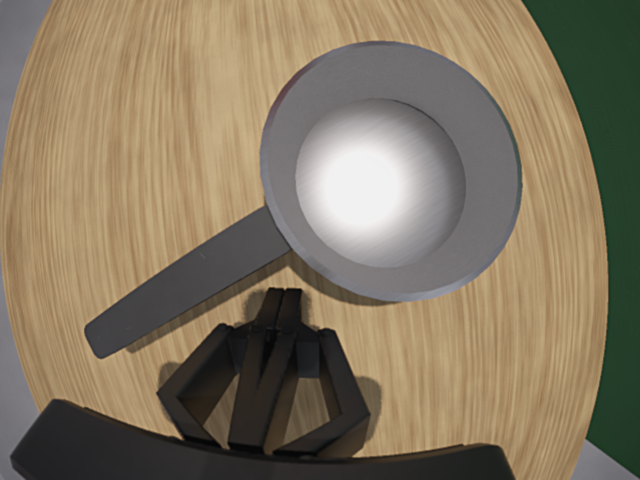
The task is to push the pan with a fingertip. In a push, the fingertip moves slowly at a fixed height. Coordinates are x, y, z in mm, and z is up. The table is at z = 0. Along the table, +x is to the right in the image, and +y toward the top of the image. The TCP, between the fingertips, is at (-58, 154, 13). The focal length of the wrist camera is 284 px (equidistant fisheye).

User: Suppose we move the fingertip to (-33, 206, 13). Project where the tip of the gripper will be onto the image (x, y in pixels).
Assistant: (333, 208)

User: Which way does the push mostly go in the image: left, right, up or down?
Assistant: up

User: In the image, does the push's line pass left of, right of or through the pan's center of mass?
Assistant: Left of it

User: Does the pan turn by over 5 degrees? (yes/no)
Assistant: yes

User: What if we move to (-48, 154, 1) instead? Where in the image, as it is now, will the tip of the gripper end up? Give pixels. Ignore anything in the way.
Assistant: (305, 302)

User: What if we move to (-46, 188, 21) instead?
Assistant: (307, 242)

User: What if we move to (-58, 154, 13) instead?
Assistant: (286, 305)
